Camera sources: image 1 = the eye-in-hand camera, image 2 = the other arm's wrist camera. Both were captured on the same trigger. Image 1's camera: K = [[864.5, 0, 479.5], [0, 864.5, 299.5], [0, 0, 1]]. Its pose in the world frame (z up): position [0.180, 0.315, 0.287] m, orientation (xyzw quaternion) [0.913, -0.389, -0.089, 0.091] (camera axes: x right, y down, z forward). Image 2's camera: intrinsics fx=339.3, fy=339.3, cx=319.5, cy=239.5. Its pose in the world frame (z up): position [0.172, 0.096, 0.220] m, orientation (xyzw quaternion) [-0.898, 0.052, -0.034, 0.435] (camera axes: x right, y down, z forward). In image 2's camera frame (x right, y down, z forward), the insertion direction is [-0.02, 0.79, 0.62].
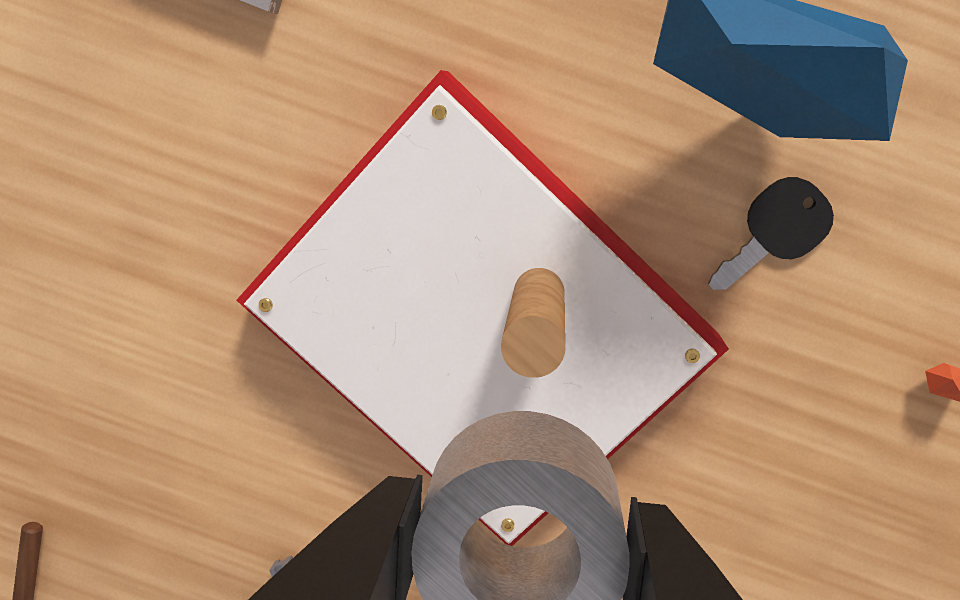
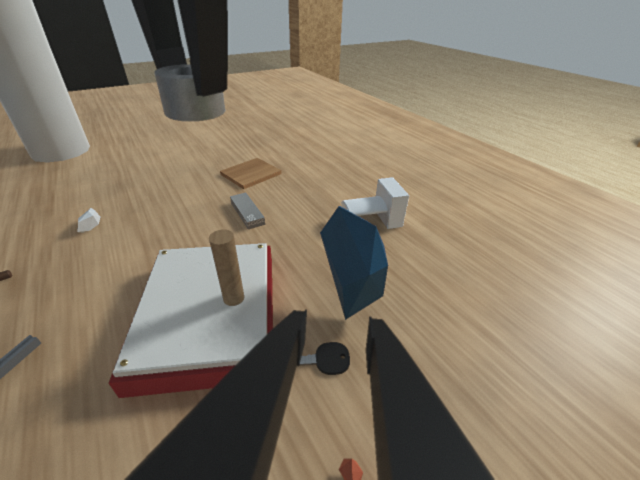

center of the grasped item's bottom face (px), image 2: (195, 111)
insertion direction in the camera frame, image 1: [0.09, -0.23, 0.97]
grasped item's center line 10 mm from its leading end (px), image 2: (191, 90)
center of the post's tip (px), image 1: (533, 347)
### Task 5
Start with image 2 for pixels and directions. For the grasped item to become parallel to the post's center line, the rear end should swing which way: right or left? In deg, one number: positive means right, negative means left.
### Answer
-1
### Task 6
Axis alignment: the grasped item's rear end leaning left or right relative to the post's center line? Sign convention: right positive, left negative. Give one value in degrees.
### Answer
+1
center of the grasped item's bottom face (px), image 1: (523, 499)
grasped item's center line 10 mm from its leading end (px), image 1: (521, 530)
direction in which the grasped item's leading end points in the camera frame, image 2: [-0.04, 0.79, 0.62]
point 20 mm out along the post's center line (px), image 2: (215, 210)
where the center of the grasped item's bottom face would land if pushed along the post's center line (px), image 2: (221, 237)
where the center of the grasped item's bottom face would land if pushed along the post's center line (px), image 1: (537, 349)
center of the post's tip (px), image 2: (221, 236)
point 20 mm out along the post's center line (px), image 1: (530, 372)
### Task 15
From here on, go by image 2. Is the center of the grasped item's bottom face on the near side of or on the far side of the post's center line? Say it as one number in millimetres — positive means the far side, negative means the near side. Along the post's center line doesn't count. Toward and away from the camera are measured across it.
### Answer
-1.2
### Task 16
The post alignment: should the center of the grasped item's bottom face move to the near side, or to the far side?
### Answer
far side
